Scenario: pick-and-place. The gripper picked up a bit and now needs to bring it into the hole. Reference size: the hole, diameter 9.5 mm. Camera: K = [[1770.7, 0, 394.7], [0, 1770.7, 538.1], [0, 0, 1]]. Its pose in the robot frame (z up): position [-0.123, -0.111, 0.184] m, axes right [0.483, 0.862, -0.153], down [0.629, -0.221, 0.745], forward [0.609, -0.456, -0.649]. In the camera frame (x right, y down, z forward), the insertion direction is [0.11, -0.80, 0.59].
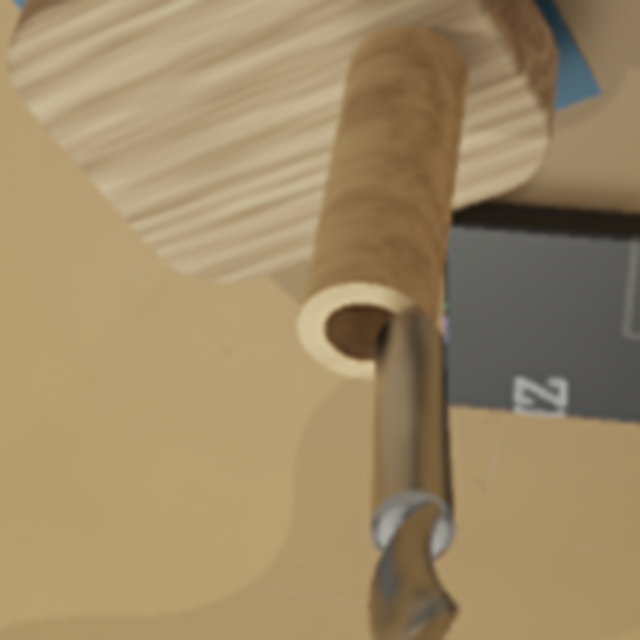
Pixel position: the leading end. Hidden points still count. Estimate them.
(410, 344)
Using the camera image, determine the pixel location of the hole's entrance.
(366, 333)
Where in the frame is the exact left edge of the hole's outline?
(323, 326)
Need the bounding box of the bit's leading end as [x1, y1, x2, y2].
[382, 318, 438, 369]
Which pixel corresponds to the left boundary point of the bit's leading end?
(382, 340)
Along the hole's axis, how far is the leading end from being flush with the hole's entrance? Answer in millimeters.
2.3 mm
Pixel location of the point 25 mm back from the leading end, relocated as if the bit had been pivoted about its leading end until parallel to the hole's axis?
(383, 528)
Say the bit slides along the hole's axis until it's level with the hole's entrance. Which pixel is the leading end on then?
(412, 328)
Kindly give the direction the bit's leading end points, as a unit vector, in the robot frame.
[0.22, -0.29, -0.93]
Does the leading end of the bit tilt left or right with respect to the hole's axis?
Left
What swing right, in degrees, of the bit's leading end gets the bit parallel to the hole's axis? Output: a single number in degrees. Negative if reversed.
3
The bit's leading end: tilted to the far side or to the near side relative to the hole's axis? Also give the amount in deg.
24 degrees to the far side
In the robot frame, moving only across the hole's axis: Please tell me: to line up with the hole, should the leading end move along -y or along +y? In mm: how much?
5.0 mm -y
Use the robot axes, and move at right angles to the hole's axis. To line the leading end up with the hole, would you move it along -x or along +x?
-x
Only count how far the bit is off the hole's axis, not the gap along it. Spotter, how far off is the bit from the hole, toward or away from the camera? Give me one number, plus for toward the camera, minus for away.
+1.8 mm
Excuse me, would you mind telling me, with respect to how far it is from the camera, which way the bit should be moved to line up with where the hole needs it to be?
Farther from the camera
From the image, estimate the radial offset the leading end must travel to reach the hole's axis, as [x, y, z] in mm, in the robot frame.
[-1.4, -5.0, 0.1]
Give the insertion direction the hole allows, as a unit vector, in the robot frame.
[-0.09, 0.00, -1.00]
